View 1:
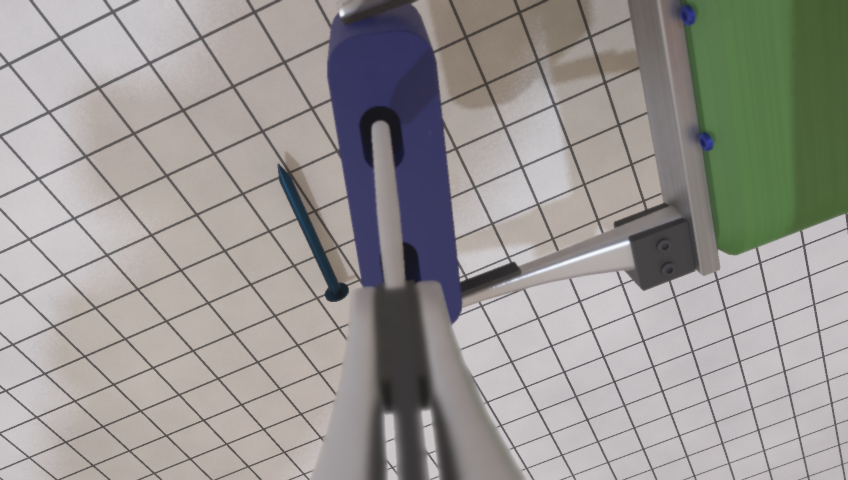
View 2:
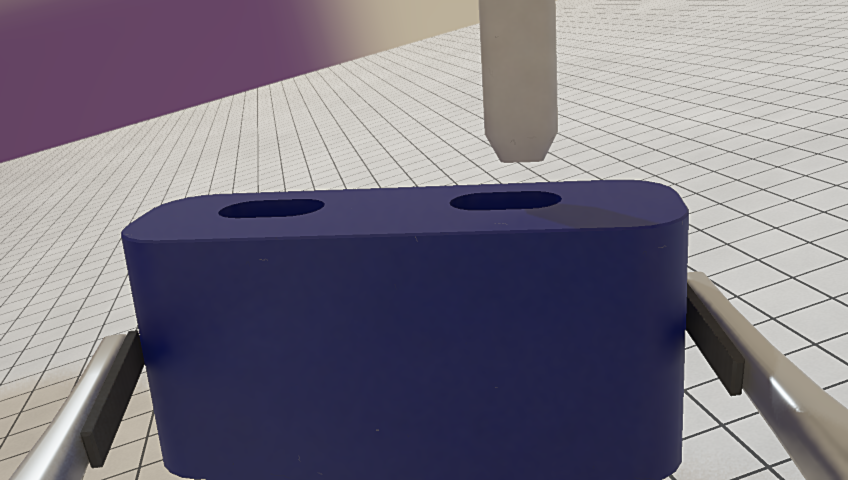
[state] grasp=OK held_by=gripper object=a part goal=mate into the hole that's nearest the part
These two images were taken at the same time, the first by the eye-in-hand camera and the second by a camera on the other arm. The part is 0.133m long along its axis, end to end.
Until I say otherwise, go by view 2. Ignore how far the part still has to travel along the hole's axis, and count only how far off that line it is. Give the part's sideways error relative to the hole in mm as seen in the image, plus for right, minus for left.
+2.6 mm
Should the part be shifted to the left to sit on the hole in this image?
Yes
